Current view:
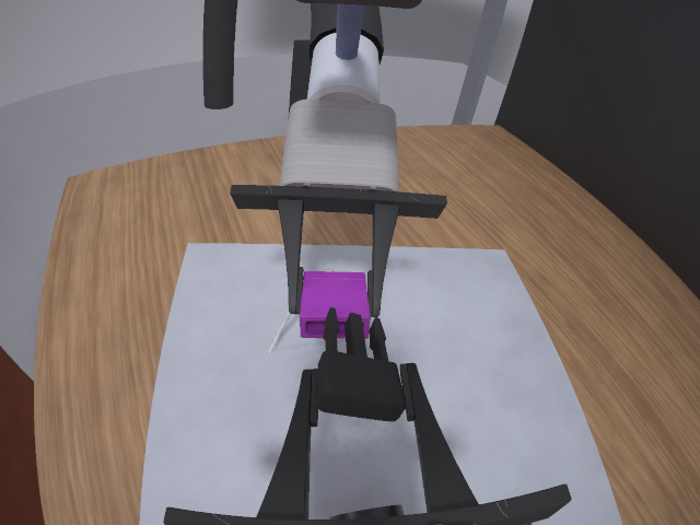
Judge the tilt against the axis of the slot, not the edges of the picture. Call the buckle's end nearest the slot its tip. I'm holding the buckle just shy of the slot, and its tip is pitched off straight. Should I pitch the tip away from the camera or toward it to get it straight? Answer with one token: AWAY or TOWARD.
TOWARD

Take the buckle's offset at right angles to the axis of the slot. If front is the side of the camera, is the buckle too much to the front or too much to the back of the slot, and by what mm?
Too much to the front, 7.4 mm.

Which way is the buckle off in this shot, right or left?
It's off to the right.

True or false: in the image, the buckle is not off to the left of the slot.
True

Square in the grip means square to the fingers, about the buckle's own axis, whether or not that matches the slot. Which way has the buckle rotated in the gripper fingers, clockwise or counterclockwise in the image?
Clockwise

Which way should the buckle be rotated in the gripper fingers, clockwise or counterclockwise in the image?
Counterclockwise

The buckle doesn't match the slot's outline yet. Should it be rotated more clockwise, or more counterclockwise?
It should be rotated more counterclockwise.
